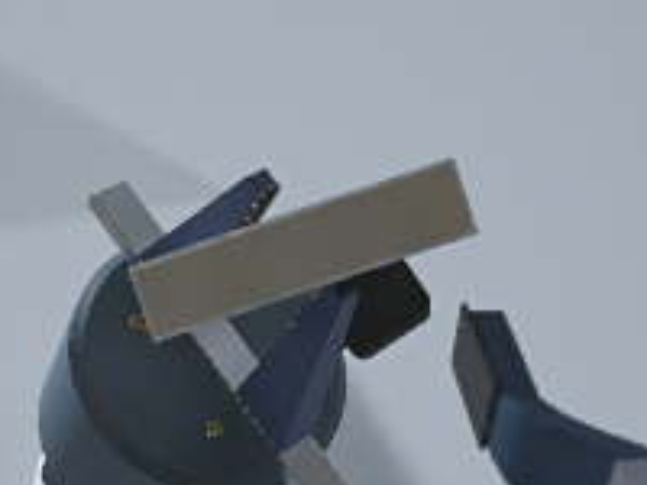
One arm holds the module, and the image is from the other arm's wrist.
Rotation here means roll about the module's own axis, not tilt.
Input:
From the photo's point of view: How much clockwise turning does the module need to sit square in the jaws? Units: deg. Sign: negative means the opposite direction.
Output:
-18
